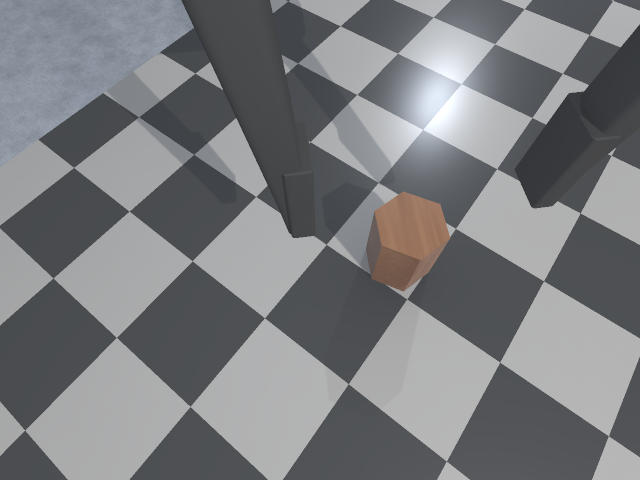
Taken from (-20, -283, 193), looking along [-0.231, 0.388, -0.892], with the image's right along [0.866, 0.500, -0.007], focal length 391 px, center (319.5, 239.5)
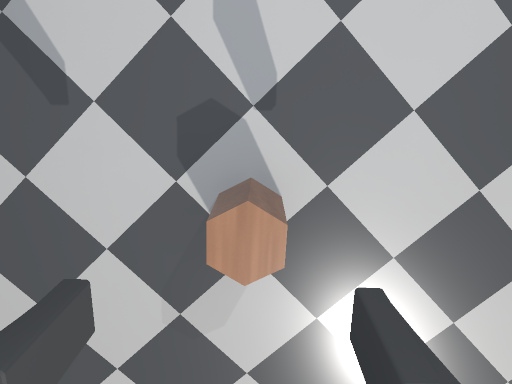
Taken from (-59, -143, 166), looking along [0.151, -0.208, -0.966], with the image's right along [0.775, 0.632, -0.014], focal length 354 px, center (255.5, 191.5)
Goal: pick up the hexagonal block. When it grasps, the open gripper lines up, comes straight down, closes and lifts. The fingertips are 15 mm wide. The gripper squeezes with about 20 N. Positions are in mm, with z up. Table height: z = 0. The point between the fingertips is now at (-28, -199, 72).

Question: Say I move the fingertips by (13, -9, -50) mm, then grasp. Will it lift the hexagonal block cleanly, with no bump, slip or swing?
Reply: No

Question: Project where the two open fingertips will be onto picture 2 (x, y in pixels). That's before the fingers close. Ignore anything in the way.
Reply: (158, 272) and (331, 278)

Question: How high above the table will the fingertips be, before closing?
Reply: 22 mm
